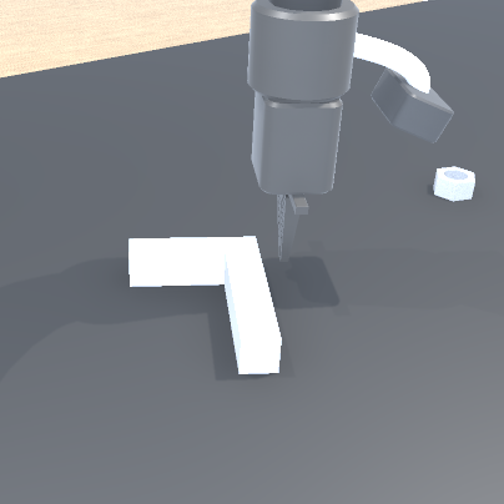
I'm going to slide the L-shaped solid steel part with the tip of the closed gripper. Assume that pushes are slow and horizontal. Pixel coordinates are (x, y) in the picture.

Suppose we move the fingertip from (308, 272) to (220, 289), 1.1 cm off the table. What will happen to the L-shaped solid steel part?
It slides along with almost no turn.

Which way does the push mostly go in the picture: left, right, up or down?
left
